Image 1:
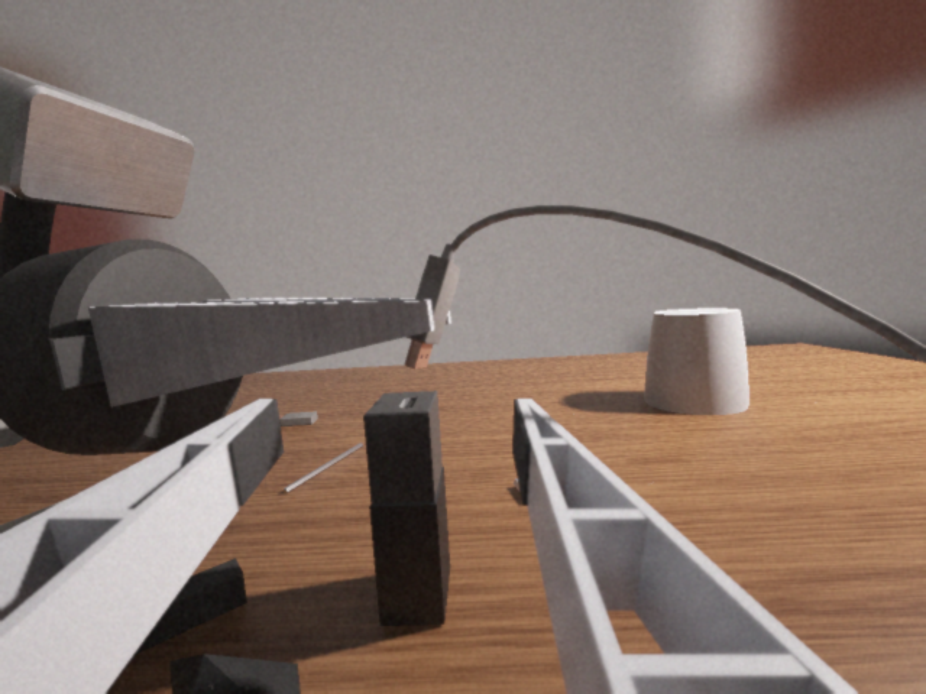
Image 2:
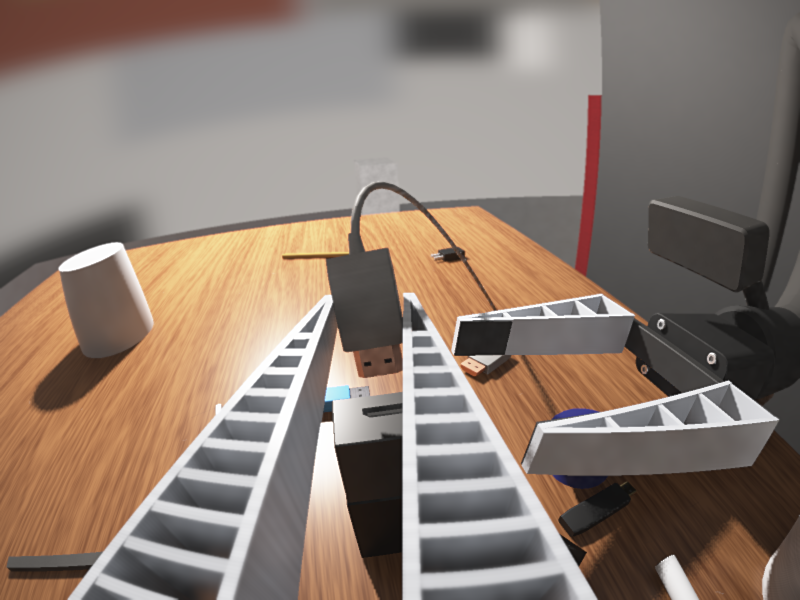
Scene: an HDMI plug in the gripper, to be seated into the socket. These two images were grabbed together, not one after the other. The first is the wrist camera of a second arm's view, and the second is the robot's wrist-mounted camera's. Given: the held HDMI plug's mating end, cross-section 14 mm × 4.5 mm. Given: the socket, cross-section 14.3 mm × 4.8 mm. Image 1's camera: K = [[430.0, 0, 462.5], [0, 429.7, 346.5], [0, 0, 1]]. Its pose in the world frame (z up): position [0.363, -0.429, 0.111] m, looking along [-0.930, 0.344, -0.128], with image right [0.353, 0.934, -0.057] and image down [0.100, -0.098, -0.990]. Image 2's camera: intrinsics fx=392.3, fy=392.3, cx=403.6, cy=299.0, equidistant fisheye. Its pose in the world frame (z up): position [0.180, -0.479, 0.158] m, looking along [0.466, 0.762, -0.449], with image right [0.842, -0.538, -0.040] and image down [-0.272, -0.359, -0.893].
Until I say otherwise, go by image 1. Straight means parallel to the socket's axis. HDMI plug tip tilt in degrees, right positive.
-20.6

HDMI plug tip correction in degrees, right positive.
20.6

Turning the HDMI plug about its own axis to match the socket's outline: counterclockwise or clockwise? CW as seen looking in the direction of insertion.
counterclockwise

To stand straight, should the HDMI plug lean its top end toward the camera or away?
toward

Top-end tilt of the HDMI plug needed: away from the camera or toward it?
The top end needs tilting 1.7° toward the camera.

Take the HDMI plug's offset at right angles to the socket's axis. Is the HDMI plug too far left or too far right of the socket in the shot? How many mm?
Right, 3 mm

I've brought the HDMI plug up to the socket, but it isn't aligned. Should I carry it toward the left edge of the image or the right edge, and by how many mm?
The left edge, 3 mm
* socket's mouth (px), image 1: (408, 402)
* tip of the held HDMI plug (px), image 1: (414, 366)
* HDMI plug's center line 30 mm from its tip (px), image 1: (440, 281)
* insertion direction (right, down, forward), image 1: [0.06, 0.99, 0.13]
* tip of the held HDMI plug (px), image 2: (381, 373)
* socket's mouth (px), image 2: (385, 410)
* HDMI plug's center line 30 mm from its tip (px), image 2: (361, 275)
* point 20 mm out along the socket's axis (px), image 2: (380, 358)
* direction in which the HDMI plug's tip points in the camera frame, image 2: [0.18, 0.97, 0.13]
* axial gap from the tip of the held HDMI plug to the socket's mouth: 12 mm
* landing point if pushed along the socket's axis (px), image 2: (384, 404)
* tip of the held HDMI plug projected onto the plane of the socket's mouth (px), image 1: (417, 402)

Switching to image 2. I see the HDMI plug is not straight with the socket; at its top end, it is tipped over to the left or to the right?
It is tipped to the left.

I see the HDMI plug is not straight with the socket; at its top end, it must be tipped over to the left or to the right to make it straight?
It must be tipped to the right.
